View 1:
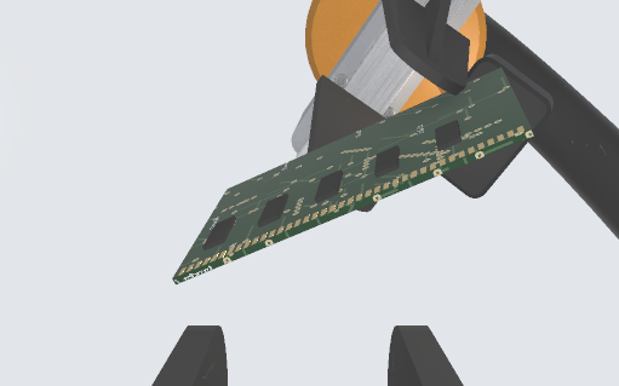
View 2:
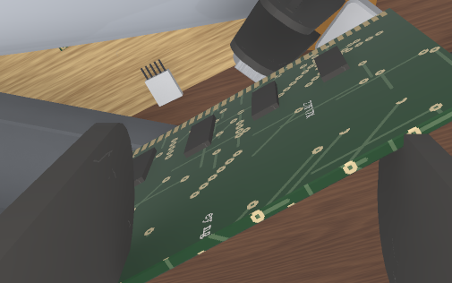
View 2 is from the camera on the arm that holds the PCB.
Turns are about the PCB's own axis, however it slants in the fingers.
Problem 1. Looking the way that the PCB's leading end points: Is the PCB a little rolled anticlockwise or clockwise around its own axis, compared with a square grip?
anticlockwise
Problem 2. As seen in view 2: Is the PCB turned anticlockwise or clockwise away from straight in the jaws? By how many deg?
30.1° anticlockwise
